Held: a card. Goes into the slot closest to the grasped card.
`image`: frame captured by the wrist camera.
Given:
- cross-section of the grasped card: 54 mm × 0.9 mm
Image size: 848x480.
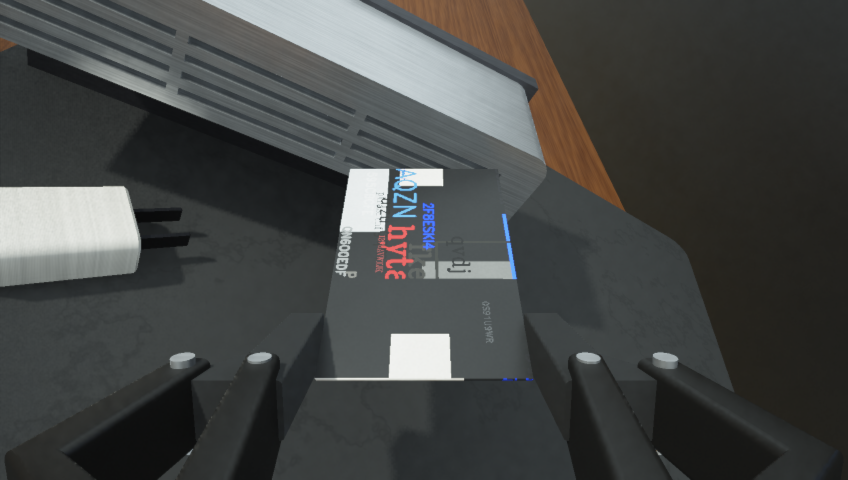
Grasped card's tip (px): (424, 169)
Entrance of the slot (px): (427, 162)
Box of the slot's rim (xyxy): [356, 129, 492, 191]
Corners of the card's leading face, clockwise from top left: (354, 168), (494, 168), (493, 170), (354, 170)
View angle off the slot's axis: 36°
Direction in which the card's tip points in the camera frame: [0.00, -0.70, 0.71]
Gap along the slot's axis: 5.1 mm
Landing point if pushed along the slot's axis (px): (424, 161)

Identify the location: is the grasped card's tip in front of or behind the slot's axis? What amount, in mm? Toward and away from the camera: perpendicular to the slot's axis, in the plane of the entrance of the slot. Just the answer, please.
In front, 0.2 mm

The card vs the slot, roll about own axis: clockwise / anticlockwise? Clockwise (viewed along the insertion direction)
Anticlockwise

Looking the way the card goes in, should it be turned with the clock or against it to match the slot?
With it

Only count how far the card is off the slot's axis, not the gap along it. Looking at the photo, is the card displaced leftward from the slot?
Yes

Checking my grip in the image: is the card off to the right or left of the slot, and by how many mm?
Left, 1.2 mm

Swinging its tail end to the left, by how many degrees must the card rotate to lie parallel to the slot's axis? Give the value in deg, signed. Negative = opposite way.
0
